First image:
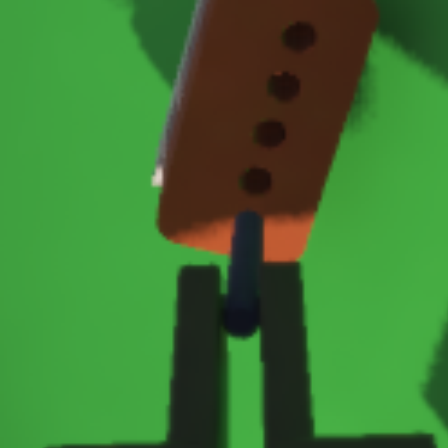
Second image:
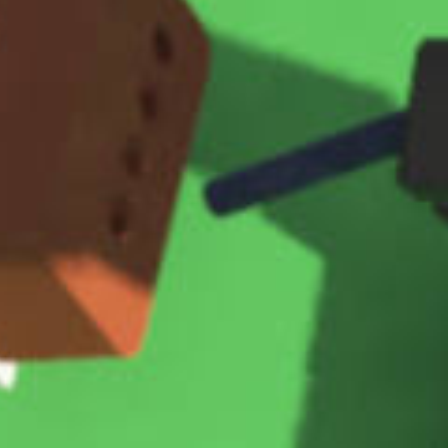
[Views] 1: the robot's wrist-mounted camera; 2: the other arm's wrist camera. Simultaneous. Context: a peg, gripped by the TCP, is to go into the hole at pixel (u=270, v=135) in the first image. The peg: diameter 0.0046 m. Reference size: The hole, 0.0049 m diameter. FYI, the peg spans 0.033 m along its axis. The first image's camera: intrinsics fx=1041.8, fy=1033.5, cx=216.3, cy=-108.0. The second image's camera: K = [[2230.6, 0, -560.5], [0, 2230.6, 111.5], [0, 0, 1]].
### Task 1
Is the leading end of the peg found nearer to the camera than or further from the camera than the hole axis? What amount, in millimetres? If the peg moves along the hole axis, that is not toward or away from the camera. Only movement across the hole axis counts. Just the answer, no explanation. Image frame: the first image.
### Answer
further, 8.1 mm

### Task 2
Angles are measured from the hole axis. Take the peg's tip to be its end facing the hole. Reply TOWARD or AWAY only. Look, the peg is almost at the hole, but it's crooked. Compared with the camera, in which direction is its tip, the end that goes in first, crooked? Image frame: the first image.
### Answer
AWAY

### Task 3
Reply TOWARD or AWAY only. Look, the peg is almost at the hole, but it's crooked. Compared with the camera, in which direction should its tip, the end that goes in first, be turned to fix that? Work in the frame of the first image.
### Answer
TOWARD
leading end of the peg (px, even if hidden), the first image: (249, 224)
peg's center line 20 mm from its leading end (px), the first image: (244, 279)
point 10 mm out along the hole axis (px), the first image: (271, 170)
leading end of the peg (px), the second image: (209, 201)
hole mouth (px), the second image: (135, 158)
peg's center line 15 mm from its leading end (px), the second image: (336, 155)
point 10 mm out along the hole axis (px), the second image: (215, 148)
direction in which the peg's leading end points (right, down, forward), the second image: [-0.71, 0.36, 0.60]
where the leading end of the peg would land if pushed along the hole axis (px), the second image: (115, 211)
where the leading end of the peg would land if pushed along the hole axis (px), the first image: (248, 180)

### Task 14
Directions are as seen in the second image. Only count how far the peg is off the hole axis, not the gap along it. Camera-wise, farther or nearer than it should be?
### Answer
Nearer
